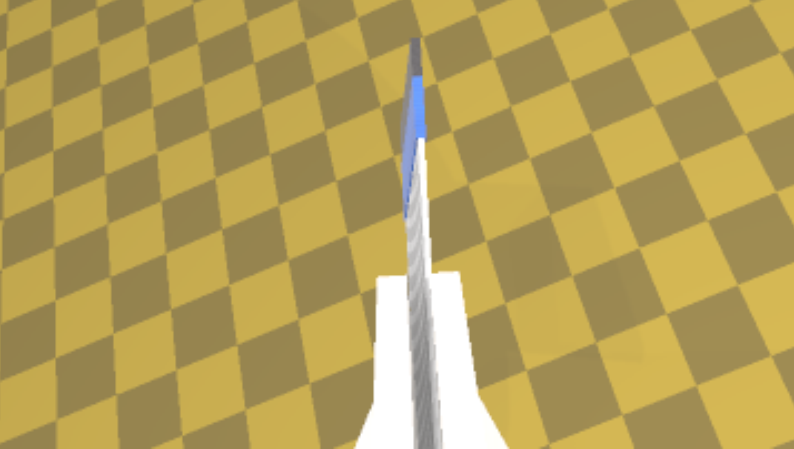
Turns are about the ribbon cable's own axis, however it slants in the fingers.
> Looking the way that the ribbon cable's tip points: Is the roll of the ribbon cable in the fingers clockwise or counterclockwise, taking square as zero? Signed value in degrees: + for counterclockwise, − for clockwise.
-5
